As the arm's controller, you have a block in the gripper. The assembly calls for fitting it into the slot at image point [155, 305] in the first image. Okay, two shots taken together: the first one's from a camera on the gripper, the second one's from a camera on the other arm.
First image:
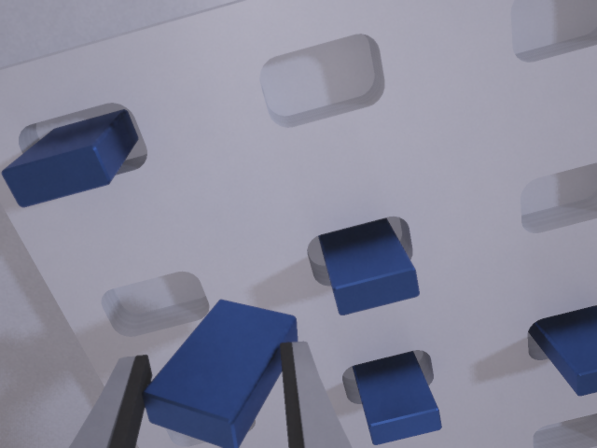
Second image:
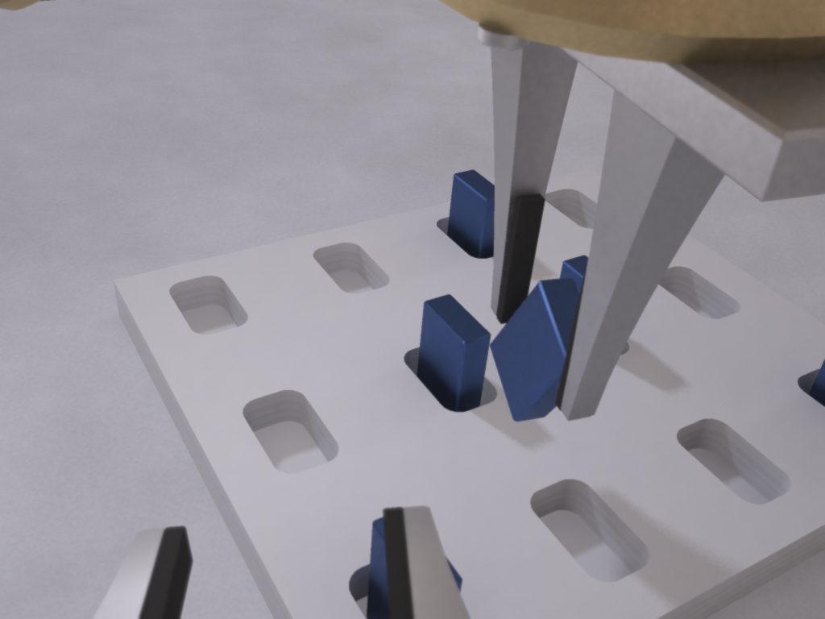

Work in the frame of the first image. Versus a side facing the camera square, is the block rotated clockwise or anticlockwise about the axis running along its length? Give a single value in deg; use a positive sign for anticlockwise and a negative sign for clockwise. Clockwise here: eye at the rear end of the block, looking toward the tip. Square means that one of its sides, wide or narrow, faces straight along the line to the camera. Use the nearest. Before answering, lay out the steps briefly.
Across its tip, its midline runs from (221, 311) to (298, 329)
Square to the camera, that would run from (223, 295) to (293, 345)
So it's rolled about 31° anticlockwise
So: 31

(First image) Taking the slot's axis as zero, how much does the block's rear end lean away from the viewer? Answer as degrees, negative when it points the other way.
10

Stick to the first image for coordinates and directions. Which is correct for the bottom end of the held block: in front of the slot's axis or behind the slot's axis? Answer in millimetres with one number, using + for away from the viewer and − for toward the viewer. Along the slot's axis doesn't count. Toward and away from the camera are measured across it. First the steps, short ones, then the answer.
The first image: tip at (258, 320), slot at (155, 305)
The second image: tip at (517, 380), slot at (588, 527)
Let g be the gap along the axis, d the offset away from the first image's camera, and s the offset to the right in the first image
s ≈ 18.7 mm
In the first image it looks -1.3 mm out along the axis: 0.59 g + 0.8 d - 0.12 s = -1.3
In the second image it looks -17.6 mm across the axis (right is positive): 0.89 d - 0.46 s = -17.6
Solving: g = 15.3 mm, d = -10.1 mm
So: -10.1

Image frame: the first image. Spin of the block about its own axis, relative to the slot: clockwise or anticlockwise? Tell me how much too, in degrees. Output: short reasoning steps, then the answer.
Across its tip, its midline runs from (221, 311) to (298, 329)
Matched to the slot, that would run from (223, 318) to (296, 322)
So it's rolled about 11° clockwise
So: 11° clockwise

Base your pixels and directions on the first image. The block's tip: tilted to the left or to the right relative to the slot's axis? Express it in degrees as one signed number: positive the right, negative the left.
25
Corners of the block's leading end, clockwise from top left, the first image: (219, 297), (297, 314), (299, 344), (223, 325)
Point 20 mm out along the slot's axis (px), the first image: (136, 376)
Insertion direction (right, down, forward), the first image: [-0.07, -0.44, 0.90]
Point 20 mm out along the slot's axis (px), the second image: (614, 438)
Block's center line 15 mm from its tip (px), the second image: (552, 341)
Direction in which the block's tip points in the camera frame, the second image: [-0.26, 0.47, 0.85]
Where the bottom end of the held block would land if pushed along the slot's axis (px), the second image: (504, 445)
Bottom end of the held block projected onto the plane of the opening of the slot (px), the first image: (257, 272)

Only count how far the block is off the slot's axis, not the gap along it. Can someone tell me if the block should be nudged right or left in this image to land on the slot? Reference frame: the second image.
It should be nudged right.

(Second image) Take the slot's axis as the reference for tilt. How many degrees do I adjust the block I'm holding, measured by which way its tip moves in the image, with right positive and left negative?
18°

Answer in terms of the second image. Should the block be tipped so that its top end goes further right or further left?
left
